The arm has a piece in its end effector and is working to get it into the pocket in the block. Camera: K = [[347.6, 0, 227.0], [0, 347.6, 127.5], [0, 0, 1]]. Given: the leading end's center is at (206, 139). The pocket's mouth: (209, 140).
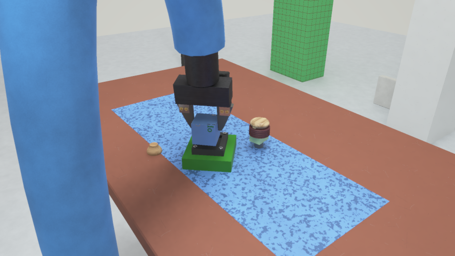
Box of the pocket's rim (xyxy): [195, 134, 222, 146]
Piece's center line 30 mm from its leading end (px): (205, 123)
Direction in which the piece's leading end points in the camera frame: [0.01, 0.87, 0.49]
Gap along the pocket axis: 11.2 mm
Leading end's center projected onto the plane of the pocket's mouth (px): (206, 144)
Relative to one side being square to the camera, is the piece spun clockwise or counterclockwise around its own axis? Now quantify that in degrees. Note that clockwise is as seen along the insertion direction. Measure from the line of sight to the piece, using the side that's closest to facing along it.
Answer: Clockwise, 14 degrees
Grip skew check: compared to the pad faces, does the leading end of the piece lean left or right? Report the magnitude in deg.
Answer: 0 degrees
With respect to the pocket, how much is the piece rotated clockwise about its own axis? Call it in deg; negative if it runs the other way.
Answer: 3
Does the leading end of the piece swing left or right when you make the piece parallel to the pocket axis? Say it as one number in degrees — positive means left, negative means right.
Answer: 0
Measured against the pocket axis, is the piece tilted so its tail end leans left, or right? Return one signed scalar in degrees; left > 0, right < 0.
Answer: 0
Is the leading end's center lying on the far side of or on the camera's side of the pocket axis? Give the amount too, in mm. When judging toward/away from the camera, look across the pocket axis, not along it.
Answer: Unclear from this view: somewhere between 21.0 mm to the camera's side and 6.0 mm to the camera's side. I'd look again from closer, or from another side.
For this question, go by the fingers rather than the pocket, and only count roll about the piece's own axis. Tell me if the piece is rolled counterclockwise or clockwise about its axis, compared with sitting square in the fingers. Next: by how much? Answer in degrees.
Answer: 0 degrees
